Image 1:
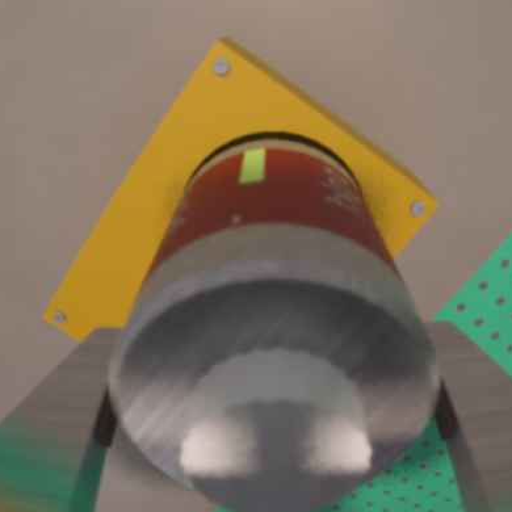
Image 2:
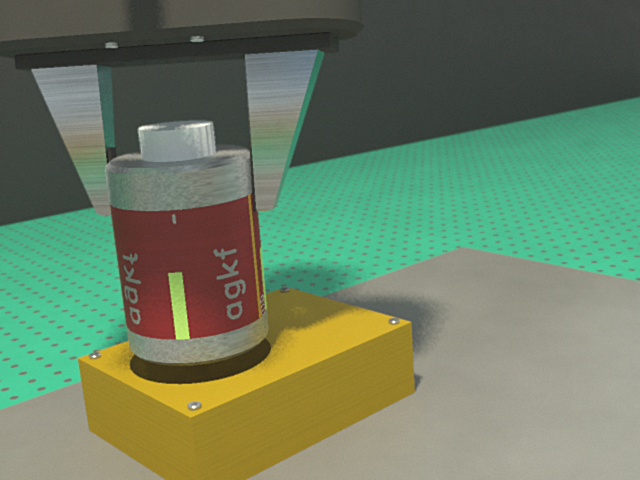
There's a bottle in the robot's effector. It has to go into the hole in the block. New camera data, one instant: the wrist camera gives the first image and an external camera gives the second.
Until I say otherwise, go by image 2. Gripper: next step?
It's lined up and straight, so guide it straight in.
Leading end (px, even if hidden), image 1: (272, 232)
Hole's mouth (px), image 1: (273, 223)
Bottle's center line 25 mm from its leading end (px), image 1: (272, 270)
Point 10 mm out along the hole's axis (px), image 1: (273, 236)
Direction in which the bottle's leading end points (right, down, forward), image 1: [-0.03, -0.29, 0.96]
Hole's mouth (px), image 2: (200, 354)
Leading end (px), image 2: (199, 339)
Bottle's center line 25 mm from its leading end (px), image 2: (193, 283)
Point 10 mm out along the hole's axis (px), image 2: (198, 332)
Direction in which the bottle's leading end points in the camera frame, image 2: [0.07, 0.96, 0.26]
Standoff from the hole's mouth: 7 mm
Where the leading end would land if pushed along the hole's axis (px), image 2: (201, 354)
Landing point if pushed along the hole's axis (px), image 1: (272, 223)
